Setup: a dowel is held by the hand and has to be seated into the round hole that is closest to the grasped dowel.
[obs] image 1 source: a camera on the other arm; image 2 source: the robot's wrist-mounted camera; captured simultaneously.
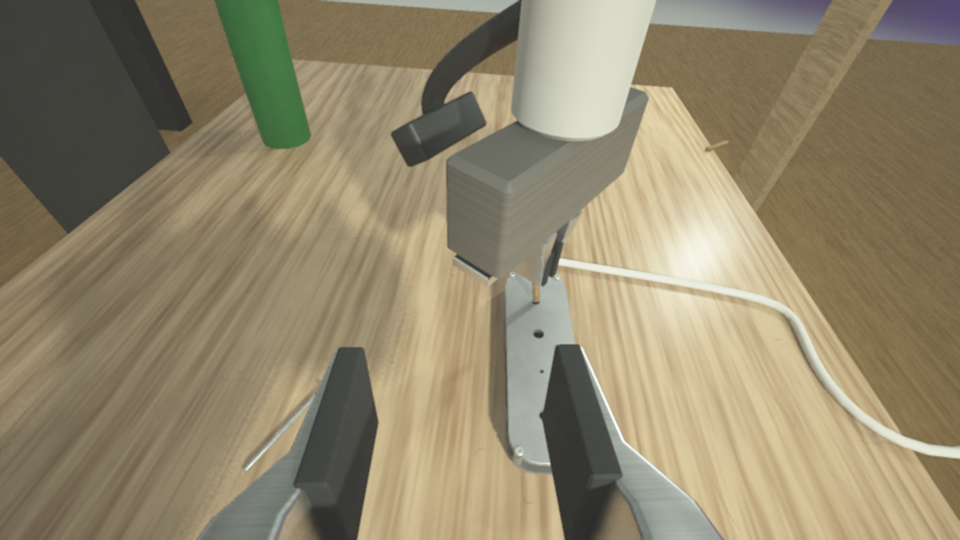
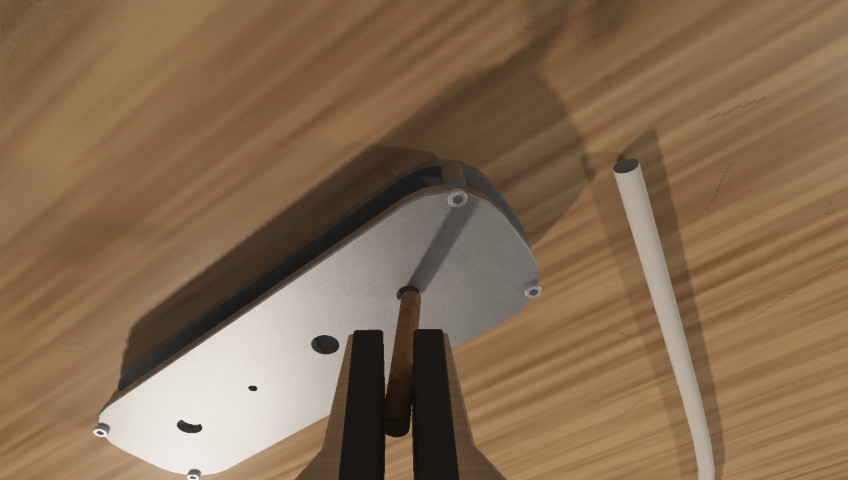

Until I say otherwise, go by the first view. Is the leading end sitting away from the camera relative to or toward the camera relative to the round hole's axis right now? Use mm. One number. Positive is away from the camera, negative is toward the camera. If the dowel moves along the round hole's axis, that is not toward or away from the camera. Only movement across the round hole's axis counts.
0.5
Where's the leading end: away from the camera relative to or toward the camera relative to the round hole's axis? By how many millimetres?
0.5 mm away
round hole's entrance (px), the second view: (408, 294)
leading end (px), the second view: (411, 299)
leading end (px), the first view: (536, 299)
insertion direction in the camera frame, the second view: [-0.04, -0.57, 0.82]
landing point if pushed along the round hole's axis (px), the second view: (411, 294)
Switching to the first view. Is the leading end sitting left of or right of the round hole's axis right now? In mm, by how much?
0.2 mm right
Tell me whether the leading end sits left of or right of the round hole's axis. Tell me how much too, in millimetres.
0.2 mm right
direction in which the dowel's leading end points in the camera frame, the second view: [0.05, -0.46, 0.89]
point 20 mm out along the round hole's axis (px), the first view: (539, 281)
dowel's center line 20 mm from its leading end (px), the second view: (404, 354)
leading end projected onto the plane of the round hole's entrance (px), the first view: (536, 301)
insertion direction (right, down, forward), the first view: [-0.04, 0.71, 0.70]
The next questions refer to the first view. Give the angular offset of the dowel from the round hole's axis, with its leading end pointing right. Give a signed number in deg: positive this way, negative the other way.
9.1
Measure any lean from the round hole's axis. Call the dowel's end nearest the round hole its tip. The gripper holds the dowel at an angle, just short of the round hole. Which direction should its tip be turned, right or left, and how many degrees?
Left, 9.1 degrees
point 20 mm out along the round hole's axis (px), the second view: (410, 357)
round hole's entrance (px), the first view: (535, 301)
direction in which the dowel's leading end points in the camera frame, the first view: [0.12, 0.71, 0.69]
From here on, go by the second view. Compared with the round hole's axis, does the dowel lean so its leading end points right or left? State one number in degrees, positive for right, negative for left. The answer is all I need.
5.2
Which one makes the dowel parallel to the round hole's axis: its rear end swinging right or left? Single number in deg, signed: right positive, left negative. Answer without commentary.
5.2
